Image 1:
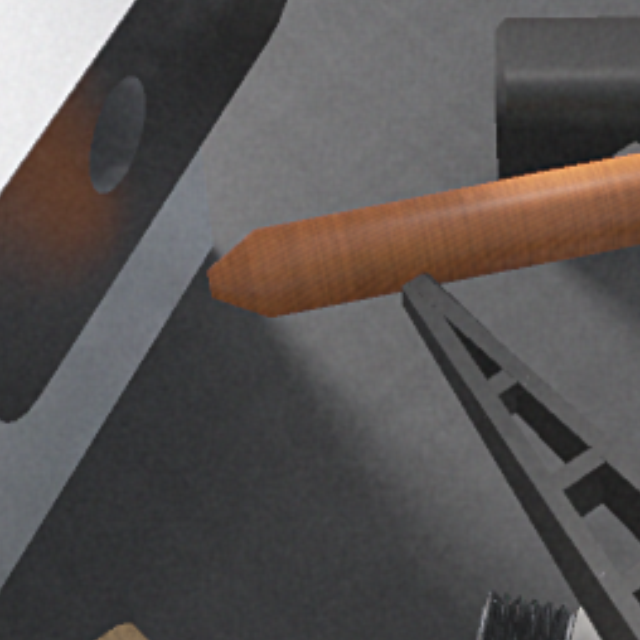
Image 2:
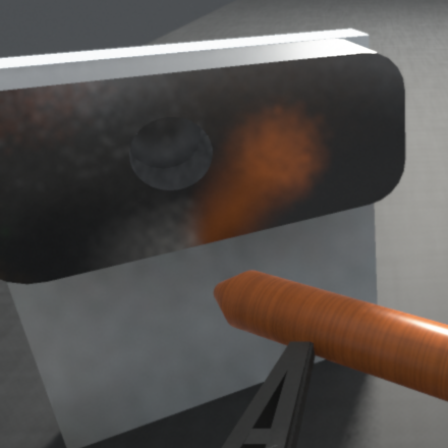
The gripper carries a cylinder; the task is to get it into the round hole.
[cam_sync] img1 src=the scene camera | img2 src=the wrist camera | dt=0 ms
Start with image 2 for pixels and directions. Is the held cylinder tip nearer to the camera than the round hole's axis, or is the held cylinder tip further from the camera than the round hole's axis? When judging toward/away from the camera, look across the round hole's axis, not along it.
Further
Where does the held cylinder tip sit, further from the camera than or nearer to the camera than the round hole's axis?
Further
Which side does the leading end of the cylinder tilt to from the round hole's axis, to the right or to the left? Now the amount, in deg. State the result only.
34 deg left
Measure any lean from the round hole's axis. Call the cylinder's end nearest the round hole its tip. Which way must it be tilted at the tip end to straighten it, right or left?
right
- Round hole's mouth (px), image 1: [117, 134]
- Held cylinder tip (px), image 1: [209, 284]
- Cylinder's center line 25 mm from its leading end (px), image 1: [373, 251]
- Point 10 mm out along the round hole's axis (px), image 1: [180, 152]
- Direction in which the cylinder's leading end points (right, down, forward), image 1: [-0.98, 0.19, -0.05]
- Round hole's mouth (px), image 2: [172, 154]
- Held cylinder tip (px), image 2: [219, 290]
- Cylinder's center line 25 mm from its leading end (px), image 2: [305, 317]
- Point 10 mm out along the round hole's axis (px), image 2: [179, 169]
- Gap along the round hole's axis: 10 mm
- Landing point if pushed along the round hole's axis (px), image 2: [211, 270]
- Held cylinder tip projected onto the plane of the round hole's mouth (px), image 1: [151, 266]
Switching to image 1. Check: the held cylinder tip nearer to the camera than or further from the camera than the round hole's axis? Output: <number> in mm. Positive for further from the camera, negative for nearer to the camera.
27
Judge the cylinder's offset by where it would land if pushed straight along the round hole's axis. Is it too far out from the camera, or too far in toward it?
Too far out from the camera, 27 mm.
